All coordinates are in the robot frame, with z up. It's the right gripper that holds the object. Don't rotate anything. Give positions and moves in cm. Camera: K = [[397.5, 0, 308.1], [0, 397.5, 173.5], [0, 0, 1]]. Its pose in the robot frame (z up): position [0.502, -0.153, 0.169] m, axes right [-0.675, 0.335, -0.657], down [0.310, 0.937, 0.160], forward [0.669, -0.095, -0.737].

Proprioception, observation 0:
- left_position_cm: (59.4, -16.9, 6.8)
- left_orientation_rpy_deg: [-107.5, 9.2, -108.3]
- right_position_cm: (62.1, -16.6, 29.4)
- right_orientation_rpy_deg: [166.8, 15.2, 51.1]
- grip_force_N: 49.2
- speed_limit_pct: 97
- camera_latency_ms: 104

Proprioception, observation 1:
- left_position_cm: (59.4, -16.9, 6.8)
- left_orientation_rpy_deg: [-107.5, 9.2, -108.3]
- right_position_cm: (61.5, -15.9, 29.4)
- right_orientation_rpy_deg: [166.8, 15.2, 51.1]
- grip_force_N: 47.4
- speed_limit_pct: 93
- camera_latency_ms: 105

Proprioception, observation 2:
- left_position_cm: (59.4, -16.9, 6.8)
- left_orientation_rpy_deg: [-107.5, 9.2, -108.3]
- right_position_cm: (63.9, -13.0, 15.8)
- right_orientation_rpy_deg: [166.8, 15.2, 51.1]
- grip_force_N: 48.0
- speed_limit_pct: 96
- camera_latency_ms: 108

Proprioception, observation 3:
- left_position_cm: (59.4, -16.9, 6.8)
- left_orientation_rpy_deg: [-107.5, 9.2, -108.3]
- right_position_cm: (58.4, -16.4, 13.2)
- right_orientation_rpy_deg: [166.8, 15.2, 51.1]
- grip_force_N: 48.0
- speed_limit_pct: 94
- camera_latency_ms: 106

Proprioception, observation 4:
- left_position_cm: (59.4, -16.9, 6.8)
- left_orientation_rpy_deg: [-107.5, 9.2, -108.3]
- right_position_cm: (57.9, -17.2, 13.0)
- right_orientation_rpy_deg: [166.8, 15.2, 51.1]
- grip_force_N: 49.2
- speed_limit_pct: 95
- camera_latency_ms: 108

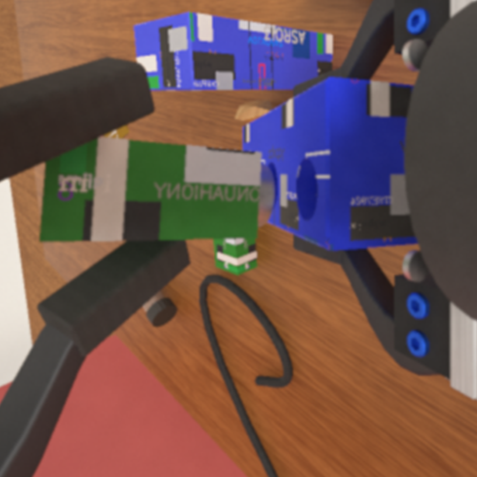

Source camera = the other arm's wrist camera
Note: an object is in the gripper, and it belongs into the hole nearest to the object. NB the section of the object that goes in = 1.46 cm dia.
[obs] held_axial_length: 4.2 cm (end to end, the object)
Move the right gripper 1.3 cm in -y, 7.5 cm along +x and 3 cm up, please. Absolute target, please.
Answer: (65.4, -18.5, 16.0)
